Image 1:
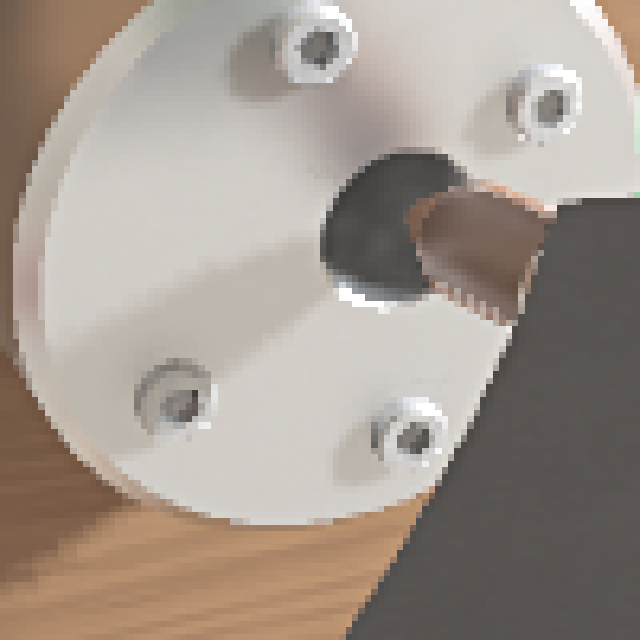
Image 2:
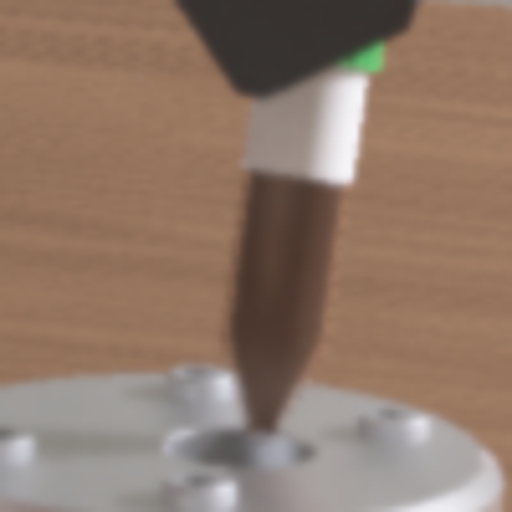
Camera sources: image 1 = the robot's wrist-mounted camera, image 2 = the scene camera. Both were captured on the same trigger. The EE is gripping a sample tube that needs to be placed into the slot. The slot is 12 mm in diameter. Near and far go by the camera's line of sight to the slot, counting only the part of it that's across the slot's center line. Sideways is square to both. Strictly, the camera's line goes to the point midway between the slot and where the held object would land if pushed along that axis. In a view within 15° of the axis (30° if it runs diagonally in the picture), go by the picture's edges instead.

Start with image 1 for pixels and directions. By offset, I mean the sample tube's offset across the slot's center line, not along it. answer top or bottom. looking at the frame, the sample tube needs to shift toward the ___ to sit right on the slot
bottom
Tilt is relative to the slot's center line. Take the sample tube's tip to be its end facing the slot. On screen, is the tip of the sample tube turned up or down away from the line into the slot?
down
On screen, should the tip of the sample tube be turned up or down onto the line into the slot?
up
